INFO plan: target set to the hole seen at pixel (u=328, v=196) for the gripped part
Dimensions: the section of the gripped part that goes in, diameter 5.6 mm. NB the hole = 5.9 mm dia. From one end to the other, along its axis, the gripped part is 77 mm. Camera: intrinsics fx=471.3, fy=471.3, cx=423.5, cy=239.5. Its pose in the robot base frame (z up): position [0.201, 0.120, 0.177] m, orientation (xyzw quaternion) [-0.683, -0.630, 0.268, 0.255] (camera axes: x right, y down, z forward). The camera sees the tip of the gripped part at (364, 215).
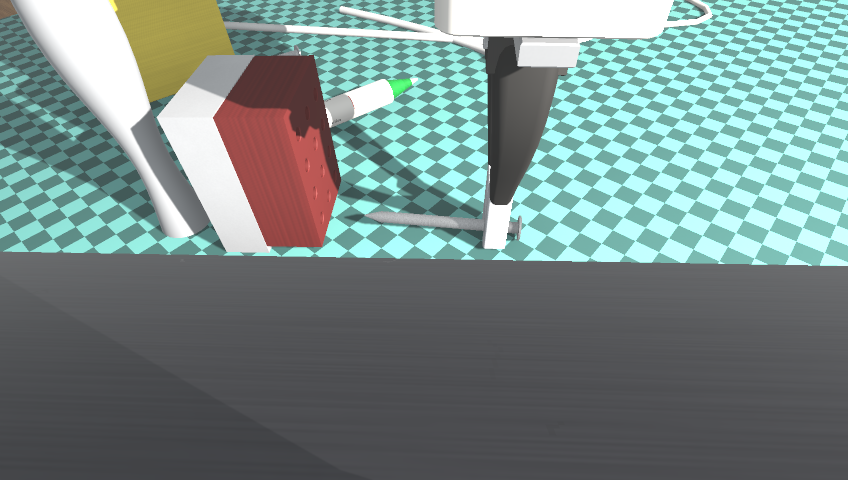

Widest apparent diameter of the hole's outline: 12 px
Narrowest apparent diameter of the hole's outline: 3 px
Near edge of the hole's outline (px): (327, 196)
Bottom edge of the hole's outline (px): (328, 202)
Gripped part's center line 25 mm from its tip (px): (414, 219)
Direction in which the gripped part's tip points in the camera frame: [-0.99, -0.09, 0.09]
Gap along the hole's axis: 19 mm
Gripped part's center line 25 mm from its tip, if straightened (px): (414, 216)
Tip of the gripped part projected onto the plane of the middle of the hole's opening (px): (327, 214)
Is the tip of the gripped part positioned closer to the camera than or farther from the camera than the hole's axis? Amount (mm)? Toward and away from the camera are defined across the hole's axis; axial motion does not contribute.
3 mm closer
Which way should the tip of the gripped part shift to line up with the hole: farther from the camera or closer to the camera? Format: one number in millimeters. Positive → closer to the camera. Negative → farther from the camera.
-3
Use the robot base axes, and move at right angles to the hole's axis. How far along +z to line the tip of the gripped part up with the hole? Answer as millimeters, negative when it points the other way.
5
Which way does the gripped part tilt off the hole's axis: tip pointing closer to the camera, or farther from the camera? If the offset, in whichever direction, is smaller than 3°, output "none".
none
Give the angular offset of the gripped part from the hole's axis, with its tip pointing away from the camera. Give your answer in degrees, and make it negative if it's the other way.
1
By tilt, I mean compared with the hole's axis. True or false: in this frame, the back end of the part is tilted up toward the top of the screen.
False
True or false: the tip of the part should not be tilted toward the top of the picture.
True
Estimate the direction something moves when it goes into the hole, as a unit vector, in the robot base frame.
[-0.13, -0.99, 0.00]
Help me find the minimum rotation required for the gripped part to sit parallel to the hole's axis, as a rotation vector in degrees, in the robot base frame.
[2, 0, 3]
